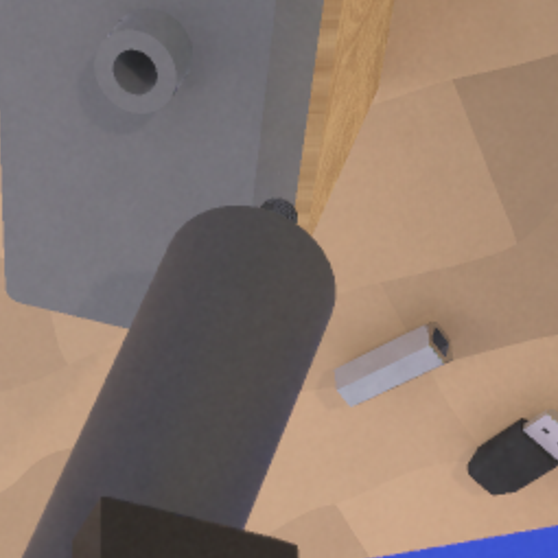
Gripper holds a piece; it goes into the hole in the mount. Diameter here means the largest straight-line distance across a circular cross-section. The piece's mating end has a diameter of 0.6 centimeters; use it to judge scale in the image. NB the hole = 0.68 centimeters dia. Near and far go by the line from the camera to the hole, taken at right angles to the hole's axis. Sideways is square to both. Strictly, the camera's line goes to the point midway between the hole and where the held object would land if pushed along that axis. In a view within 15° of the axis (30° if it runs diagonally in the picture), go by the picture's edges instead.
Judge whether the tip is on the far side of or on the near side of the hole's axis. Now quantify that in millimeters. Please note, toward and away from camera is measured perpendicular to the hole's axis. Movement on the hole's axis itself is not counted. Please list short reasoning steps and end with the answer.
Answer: Tip at (278, 215), hole at (135, 72)
Gap along the axis ≈ 6.4 mm
Pushed straight in, it lands at (289, 193)
Its miss has a component of 15.5 px to the far side
Scale that way ≈ 6.04 px/mm
Offset = 15.5 / 6.04 = 2.6 mm
Answer: far side, 2.6 mm
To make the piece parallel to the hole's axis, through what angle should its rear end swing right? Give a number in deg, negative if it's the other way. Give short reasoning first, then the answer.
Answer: Tip at (278, 215)
50 mm back along its center line: (184, 429)
If it were straight, that would be at (172, 427)
The difference has a component of 10.3 px right
At about 8.56 px/mm, that's 10.3 / 8.56 = 1.2 mm
Its rear end leans asin(1.2 / 50) = 1° that way, so its tip points left
Answer: -1
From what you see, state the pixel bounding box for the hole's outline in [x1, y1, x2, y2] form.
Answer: [113, 49, 157, 94]
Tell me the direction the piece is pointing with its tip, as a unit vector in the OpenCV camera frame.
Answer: [0.28, -0.64, 0.71]
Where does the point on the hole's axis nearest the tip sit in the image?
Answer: (120, 91)
